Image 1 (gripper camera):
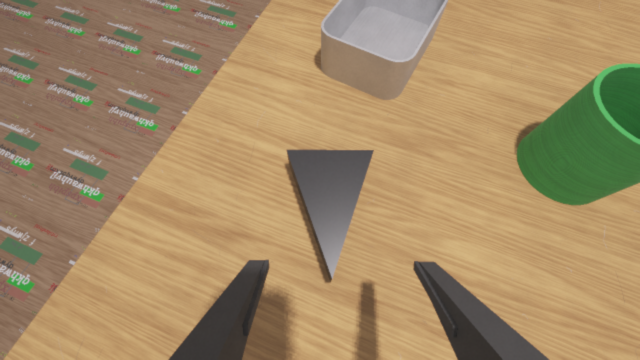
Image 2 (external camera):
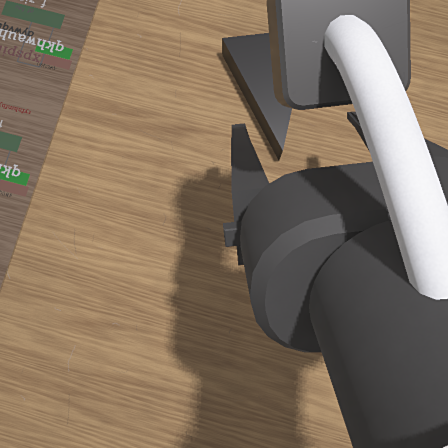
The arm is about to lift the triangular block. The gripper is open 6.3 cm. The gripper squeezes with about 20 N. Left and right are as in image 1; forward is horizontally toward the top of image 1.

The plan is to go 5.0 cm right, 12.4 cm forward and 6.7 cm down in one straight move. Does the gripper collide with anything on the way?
No.
